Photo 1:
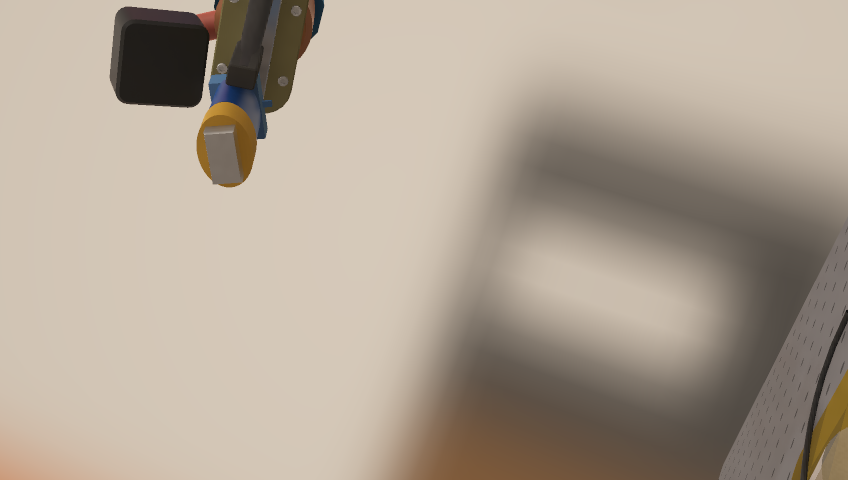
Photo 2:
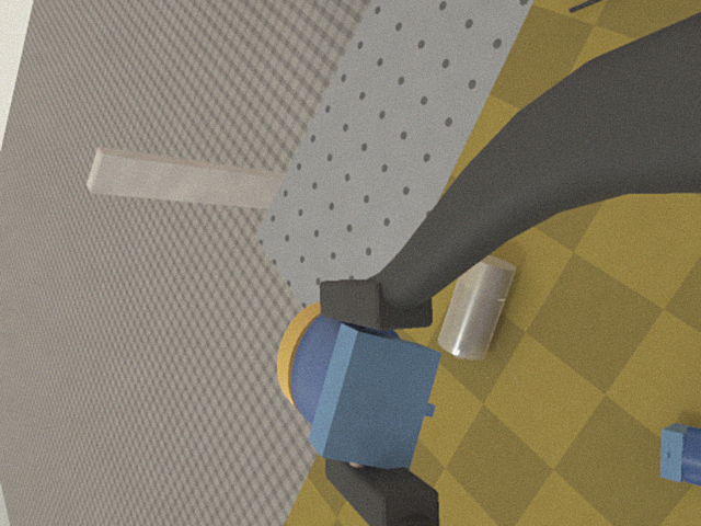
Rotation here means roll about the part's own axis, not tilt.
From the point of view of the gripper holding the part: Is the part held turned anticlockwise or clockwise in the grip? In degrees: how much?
17.4 deg clockwise
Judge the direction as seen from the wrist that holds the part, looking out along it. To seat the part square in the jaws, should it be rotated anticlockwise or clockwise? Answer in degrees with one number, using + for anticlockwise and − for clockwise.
17.4
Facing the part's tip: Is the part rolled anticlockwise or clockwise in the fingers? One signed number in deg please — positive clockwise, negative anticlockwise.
-17.4
